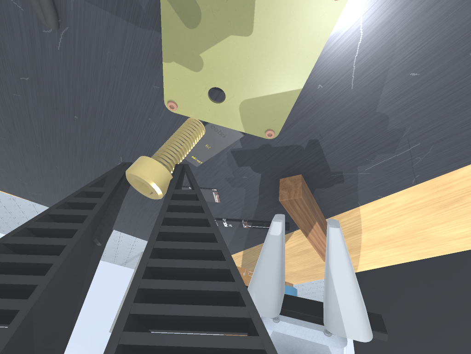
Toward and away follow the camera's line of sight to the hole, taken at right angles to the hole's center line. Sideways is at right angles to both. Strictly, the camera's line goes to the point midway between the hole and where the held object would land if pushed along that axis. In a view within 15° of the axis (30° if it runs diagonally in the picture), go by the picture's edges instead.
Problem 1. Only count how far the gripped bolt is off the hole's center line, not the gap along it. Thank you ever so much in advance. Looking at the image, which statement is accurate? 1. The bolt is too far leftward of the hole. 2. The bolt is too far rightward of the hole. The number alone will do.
1

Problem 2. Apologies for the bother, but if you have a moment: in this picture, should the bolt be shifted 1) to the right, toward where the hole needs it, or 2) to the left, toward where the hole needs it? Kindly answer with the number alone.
1

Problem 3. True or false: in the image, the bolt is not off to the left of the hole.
False

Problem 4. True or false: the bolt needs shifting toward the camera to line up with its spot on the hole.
False

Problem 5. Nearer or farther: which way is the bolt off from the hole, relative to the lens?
Nearer

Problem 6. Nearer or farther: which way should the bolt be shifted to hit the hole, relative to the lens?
Farther

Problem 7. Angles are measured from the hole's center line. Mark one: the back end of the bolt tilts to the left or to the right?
left

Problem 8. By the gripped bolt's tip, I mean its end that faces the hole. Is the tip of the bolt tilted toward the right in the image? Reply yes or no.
yes

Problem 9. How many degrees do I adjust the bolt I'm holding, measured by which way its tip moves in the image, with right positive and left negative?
-15°
